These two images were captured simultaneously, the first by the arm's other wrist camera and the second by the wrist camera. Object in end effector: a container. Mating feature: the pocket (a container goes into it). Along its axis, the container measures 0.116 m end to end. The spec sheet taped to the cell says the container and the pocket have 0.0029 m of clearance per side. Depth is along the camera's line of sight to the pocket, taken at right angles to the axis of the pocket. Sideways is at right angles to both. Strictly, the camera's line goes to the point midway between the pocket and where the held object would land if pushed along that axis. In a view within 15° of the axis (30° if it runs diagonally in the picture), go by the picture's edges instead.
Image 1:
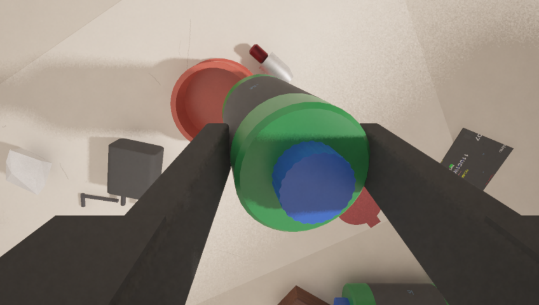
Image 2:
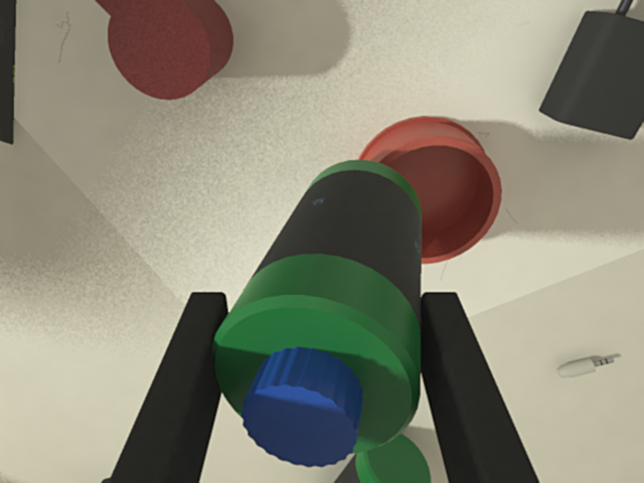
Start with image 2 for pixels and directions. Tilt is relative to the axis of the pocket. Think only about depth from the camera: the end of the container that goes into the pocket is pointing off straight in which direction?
Away from the camera

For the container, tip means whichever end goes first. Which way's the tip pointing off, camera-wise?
Away from the camera.

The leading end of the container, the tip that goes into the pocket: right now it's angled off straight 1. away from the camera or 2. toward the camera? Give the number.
1

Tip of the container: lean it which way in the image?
Left

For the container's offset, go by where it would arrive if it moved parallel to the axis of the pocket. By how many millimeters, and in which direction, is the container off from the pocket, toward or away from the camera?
12.9 mm toward the camera

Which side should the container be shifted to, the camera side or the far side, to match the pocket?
The far side, 12.9 mm.

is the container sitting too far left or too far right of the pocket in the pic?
too far left

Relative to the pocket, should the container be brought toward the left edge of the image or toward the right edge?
It should be brought toward the right edge.
